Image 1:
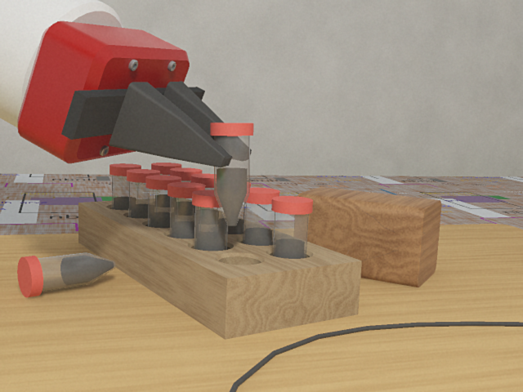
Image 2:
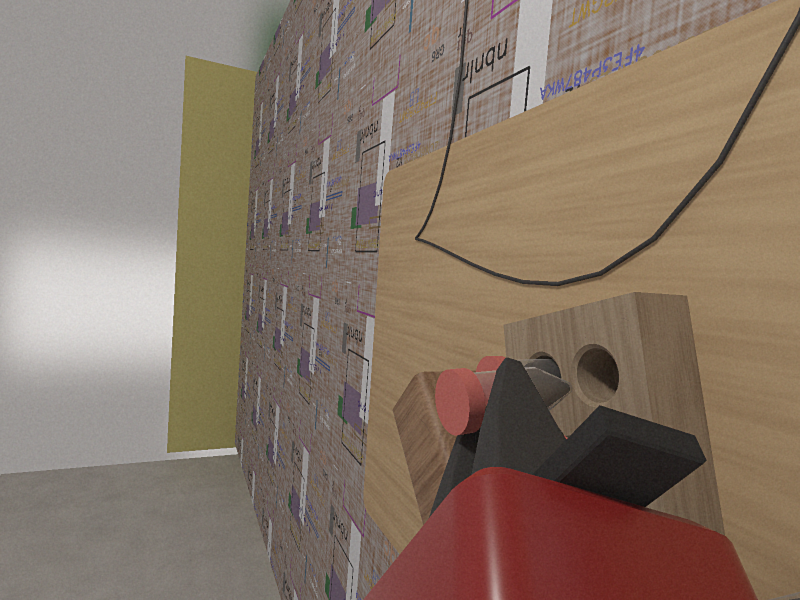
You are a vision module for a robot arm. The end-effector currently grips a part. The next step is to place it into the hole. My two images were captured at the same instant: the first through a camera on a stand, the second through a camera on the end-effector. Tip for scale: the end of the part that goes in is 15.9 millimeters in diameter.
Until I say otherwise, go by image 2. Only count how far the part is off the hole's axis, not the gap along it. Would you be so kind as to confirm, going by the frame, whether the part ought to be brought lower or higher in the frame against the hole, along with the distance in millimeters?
Higher, 3.9 mm
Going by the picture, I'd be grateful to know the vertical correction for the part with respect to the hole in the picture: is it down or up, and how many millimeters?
Up, 3.9 mm
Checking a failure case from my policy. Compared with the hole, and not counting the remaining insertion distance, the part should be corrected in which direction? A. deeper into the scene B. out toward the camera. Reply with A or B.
A
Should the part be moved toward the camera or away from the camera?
away from the camera
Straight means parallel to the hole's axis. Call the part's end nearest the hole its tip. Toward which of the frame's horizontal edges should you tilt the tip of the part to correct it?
Toward the bottom edge
